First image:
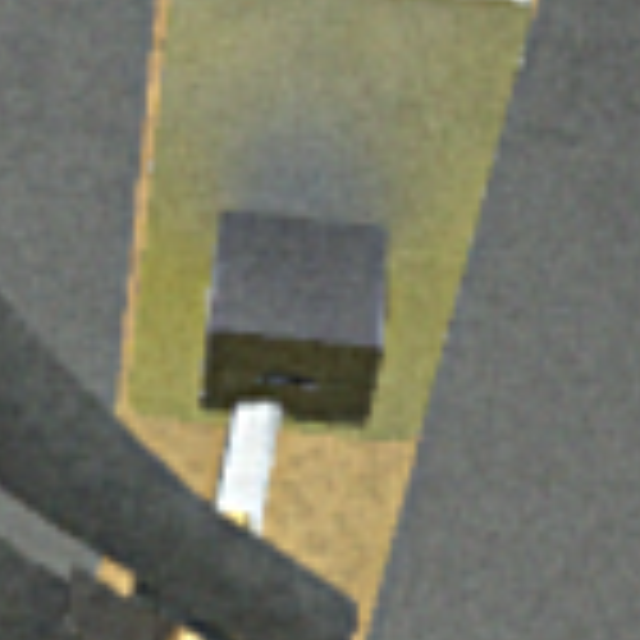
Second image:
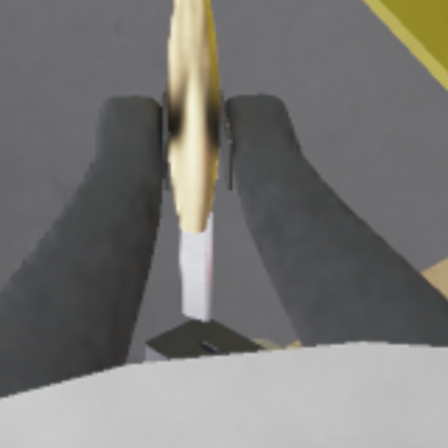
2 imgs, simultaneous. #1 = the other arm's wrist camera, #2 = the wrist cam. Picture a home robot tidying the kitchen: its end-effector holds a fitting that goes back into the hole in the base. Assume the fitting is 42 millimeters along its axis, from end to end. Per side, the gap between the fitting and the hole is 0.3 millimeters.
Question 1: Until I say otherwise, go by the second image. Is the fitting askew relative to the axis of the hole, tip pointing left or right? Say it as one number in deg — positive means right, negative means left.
0

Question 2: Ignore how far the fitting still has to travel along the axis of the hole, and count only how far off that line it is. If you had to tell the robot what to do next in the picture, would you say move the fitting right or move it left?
I'd say move it right.

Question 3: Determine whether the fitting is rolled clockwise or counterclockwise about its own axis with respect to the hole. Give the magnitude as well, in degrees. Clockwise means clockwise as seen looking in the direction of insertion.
Hard to tell from this view: somewhere between 14 degrees counterclockwise and 51 degrees counterclockwise. A closer look or another angle would help.

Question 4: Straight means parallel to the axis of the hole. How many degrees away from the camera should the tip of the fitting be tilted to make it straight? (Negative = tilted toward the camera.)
-7°

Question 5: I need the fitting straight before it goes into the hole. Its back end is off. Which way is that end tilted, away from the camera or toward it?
Toward the camera.

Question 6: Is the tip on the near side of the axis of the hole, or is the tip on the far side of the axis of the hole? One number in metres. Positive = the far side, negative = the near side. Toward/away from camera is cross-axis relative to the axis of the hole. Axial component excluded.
-0.0062

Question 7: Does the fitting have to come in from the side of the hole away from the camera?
No
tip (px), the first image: (255, 407)
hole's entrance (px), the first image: (289, 379)
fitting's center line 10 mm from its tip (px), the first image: (237, 499)
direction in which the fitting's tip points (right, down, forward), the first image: [0.20, -0.76, 0.62]
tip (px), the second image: (195, 316)
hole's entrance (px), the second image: (211, 350)
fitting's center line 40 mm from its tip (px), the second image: (192, 5)
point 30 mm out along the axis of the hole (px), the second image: (211, 123)
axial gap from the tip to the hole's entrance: 0.0080 m
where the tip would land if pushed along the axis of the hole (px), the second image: (195, 378)
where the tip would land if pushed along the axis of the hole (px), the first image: (260, 331)
